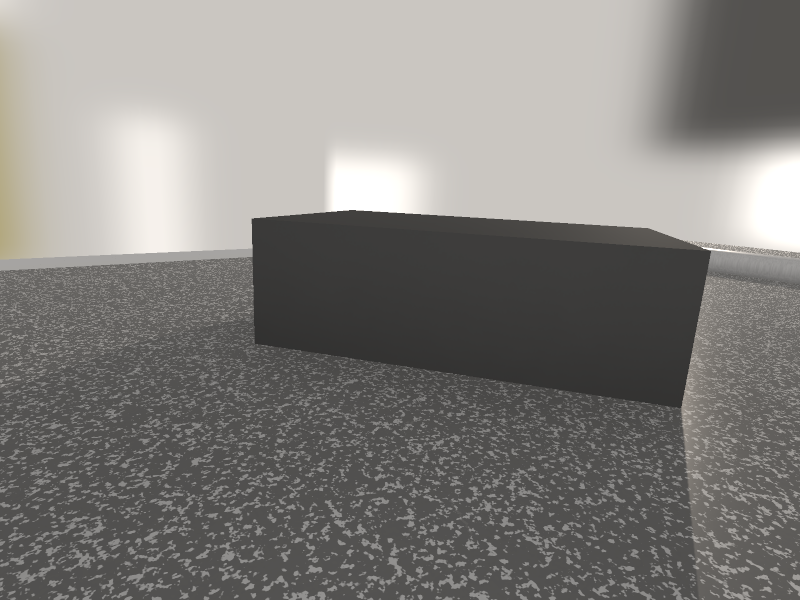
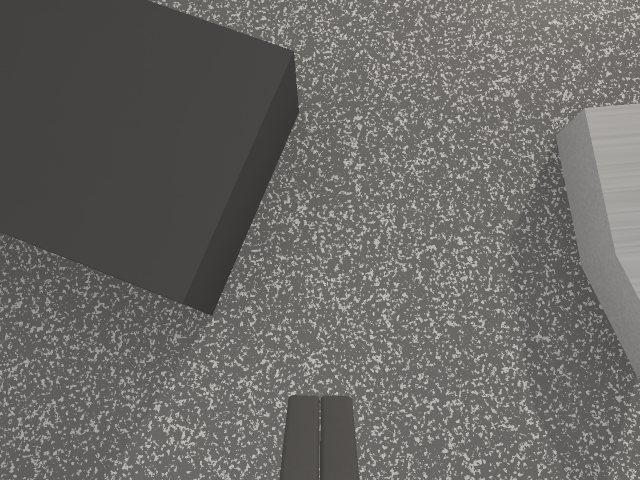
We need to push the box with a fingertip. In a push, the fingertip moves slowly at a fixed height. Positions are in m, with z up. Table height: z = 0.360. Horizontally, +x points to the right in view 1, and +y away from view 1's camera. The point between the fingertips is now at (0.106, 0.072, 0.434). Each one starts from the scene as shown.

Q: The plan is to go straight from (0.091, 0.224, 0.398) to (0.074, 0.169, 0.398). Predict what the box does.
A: It slides, and turns clockwise by about 20° (seen from above).

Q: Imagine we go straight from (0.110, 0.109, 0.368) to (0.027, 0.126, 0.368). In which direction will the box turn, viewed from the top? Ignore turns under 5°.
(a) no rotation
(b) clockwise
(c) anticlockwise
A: b

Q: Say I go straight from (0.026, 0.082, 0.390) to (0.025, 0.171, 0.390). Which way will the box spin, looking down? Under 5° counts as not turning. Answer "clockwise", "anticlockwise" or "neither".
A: anticlockwise

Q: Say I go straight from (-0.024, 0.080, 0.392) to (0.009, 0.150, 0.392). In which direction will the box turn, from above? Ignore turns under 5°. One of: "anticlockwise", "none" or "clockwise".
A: none

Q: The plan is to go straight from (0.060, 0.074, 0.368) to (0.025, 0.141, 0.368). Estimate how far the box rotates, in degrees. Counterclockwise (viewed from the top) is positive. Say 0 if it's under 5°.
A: 17

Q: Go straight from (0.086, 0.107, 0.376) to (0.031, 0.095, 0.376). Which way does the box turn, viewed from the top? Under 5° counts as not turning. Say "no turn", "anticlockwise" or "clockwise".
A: clockwise
